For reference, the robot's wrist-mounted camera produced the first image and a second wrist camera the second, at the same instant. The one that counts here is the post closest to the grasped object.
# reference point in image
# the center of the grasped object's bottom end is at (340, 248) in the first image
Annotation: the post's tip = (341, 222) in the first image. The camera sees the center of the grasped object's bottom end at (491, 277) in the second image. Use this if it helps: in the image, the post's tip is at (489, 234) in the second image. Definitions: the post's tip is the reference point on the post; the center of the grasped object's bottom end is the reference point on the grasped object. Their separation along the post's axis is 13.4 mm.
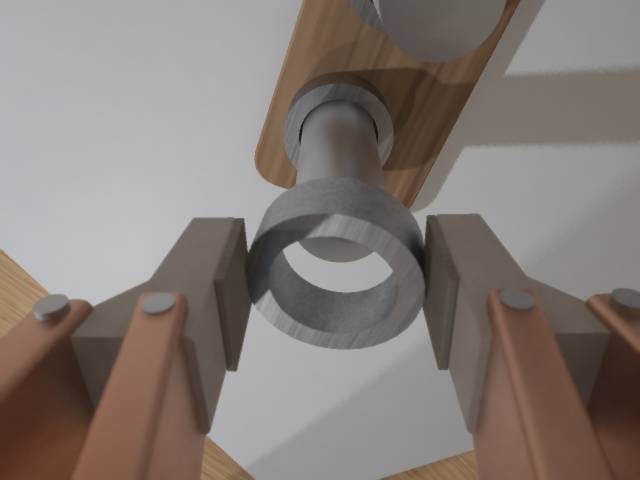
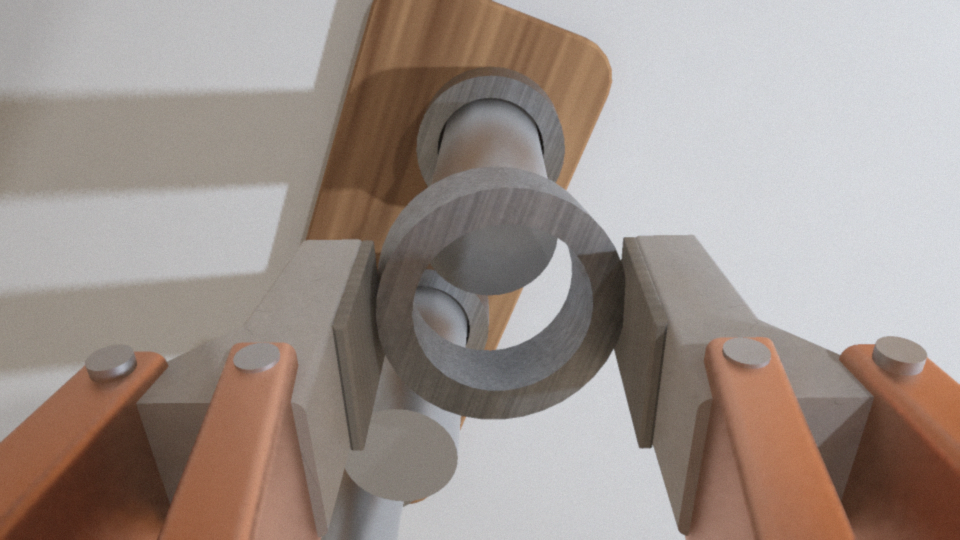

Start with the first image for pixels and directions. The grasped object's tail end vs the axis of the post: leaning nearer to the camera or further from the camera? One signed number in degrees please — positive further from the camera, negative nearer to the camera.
4
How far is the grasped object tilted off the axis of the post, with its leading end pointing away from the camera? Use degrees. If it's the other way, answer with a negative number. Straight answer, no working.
-4
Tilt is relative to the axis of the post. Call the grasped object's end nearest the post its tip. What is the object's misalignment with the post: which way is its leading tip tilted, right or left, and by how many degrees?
Right, 8 degrees
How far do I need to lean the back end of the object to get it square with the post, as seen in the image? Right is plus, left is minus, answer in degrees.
8°
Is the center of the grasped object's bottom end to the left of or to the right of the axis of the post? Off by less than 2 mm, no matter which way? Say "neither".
neither
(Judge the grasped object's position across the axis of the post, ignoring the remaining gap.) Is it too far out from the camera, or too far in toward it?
Too far in toward the camera, 1.7 mm.
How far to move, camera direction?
1.7 mm away from the camera.
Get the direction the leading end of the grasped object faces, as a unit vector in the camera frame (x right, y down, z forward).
[0.15, -0.60, 0.78]
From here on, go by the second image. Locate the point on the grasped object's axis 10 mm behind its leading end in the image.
(501, 303)
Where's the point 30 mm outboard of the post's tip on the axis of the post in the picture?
(488, 321)
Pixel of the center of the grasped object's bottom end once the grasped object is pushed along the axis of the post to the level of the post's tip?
(492, 243)
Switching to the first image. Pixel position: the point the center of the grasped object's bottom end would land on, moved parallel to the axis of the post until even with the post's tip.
(339, 216)
